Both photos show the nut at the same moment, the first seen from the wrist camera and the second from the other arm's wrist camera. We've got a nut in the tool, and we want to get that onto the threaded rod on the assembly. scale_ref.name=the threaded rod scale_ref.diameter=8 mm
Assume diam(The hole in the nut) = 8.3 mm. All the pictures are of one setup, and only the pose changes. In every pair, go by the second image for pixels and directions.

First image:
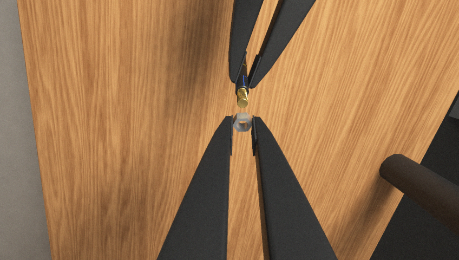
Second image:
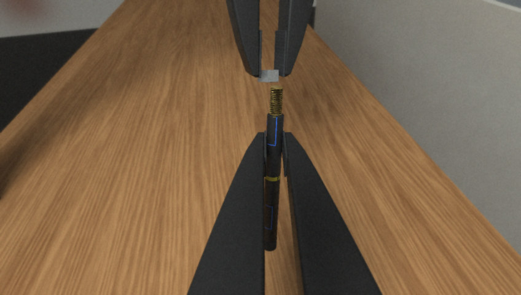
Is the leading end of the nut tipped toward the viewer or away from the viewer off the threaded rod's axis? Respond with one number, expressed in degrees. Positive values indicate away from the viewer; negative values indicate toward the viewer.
-5
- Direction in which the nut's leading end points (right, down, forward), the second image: [0.01, 0.95, 0.32]
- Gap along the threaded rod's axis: 0.8 mm

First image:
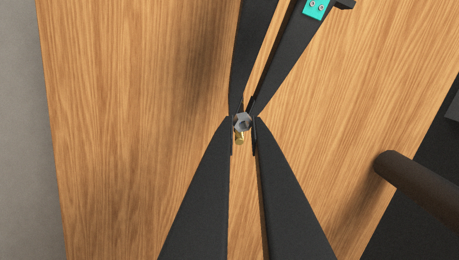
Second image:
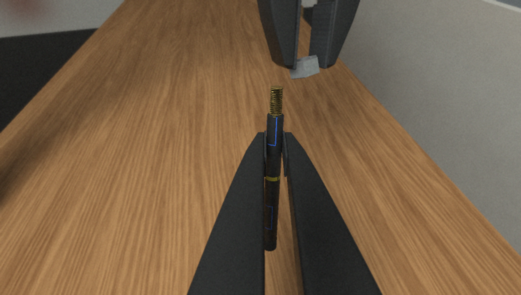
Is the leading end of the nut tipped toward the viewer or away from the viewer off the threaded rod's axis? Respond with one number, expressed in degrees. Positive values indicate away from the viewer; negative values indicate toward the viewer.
+3
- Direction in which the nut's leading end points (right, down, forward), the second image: [0.24, 0.88, 0.42]
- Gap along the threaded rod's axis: 11.8 mm

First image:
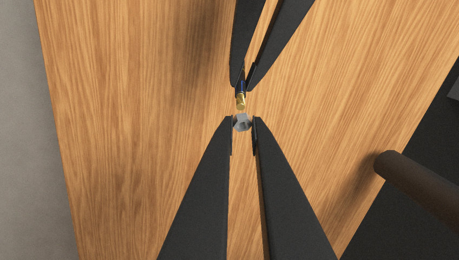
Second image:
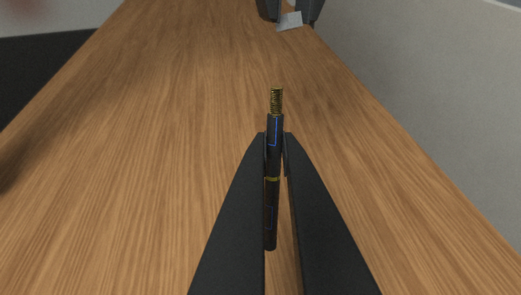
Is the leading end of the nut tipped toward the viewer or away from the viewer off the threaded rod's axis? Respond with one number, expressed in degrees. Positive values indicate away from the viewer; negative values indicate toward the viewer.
-2
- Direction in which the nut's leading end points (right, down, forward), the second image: [0.20, 0.91, 0.35]
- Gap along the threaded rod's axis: 30.5 mm

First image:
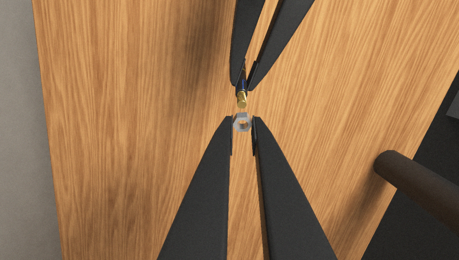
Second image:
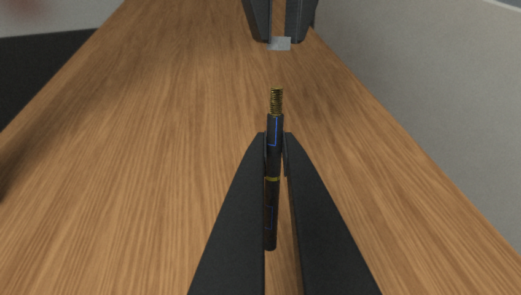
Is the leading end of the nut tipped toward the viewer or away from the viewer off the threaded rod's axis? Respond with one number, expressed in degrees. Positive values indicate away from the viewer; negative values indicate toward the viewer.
0
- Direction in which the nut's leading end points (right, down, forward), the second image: [-0.02, 0.91, 0.41]
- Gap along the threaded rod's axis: 20.2 mm

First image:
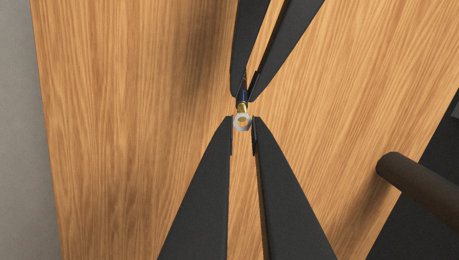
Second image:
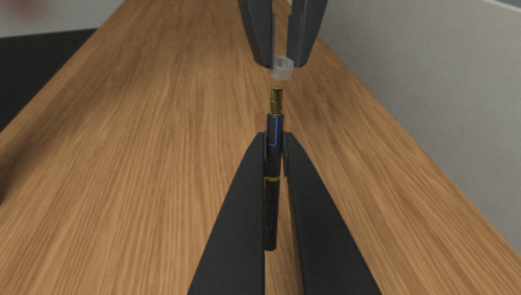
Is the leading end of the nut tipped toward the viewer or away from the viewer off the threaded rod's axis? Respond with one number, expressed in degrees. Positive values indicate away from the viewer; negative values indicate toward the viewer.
+28
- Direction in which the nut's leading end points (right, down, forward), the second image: [-0.15, 0.60, 0.79]
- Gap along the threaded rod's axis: 8.1 mm
